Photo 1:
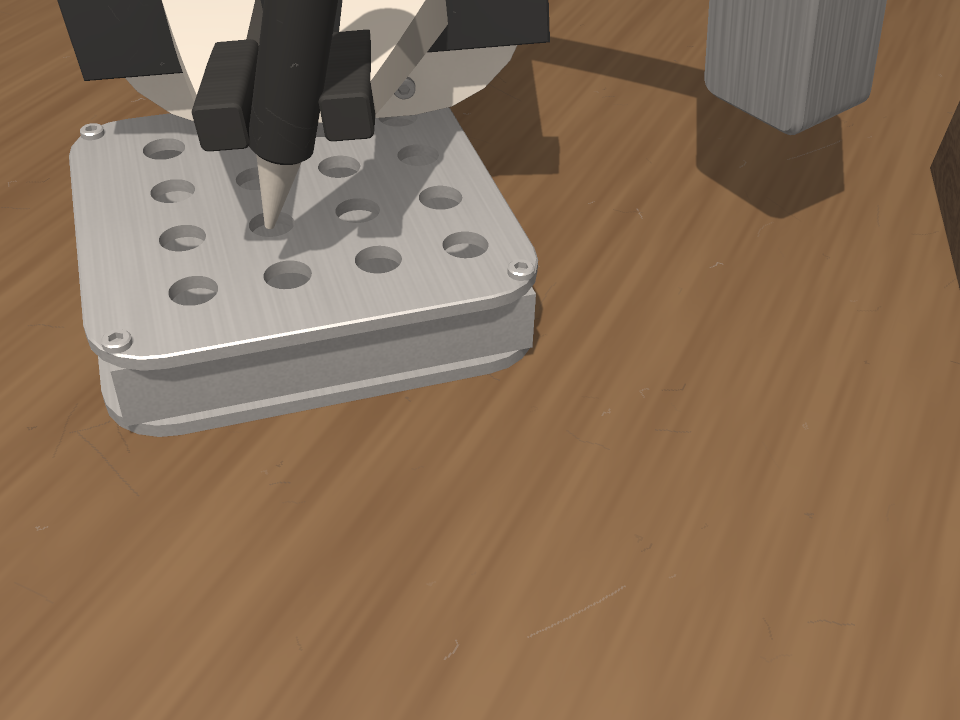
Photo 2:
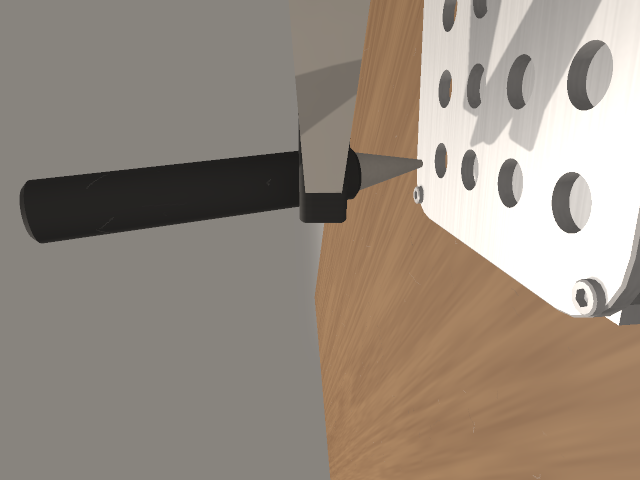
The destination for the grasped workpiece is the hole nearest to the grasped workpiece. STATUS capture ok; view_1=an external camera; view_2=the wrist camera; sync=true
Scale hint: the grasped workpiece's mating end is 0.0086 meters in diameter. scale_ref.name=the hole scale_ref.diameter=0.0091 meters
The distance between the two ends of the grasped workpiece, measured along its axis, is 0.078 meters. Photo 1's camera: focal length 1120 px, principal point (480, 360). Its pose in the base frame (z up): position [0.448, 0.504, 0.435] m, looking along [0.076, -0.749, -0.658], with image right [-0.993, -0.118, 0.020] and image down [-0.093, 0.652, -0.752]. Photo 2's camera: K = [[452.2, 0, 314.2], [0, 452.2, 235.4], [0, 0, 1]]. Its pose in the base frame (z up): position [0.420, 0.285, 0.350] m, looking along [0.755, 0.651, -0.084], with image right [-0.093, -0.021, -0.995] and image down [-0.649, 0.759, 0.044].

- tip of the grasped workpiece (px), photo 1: (269, 226)
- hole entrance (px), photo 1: (287, 274)
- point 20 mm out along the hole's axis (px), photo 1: (277, 184)
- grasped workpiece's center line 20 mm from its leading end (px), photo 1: (282, 132)
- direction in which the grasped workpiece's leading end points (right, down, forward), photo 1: [-0.23, 0.74, 0.63]
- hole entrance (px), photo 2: (469, 170)
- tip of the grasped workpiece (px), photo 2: (420, 163)
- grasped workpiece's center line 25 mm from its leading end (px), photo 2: (314, 176)
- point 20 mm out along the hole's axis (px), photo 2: (381, 172)
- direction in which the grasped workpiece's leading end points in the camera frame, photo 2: [0.95, -0.15, 0.26]
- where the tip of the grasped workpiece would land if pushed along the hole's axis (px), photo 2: (466, 162)
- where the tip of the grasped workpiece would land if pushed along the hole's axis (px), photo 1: (275, 271)
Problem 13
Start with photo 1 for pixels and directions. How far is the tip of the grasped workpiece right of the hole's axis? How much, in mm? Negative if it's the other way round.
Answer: -2.3
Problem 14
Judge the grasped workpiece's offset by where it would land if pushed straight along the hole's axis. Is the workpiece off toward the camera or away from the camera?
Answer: away from the camera
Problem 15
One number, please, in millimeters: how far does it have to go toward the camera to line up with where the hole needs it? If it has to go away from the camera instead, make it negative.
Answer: +1.3 mm
